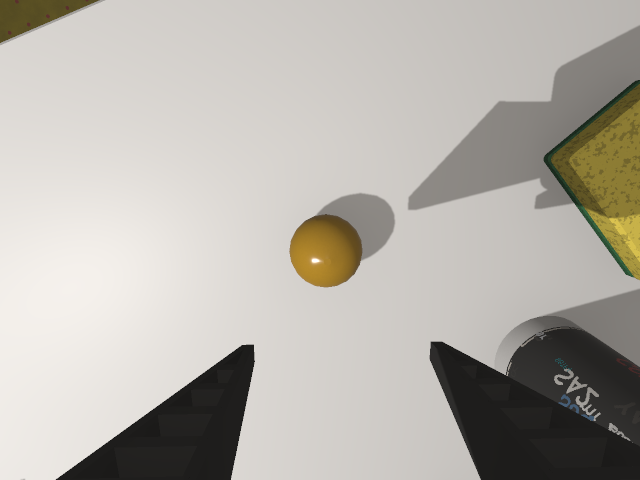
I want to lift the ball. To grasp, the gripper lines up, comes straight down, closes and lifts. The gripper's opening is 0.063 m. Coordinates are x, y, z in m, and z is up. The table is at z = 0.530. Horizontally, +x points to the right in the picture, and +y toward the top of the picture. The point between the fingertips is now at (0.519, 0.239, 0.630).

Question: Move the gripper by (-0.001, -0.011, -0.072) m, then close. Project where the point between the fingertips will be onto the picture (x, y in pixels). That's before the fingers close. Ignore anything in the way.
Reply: (329, 299)

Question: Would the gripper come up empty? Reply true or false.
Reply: true
